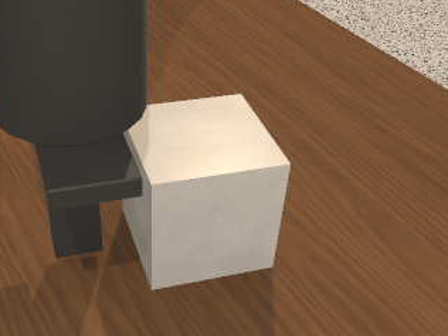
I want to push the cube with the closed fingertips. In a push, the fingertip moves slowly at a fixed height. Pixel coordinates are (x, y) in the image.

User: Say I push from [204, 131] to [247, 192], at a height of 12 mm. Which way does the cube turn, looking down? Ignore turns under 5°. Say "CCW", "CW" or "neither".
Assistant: CW
